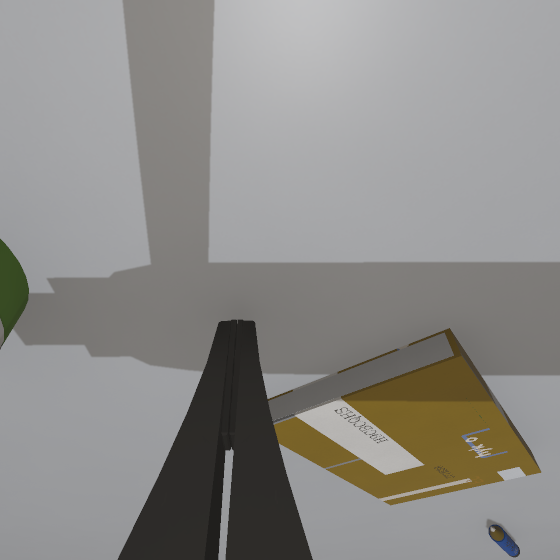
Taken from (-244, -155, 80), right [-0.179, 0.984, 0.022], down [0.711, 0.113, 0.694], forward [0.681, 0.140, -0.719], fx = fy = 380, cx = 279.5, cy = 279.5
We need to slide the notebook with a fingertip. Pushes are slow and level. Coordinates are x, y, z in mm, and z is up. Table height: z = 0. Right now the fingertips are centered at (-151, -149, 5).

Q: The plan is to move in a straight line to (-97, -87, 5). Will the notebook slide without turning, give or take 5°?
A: Yes.

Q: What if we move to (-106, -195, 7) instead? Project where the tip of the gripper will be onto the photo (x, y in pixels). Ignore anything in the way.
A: (102, 395)
